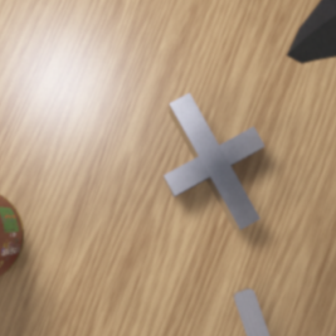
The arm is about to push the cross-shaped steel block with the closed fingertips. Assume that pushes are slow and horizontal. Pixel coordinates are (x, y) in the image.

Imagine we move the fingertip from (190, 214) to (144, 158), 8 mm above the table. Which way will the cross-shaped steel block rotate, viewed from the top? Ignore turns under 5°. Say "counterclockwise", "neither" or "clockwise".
clockwise
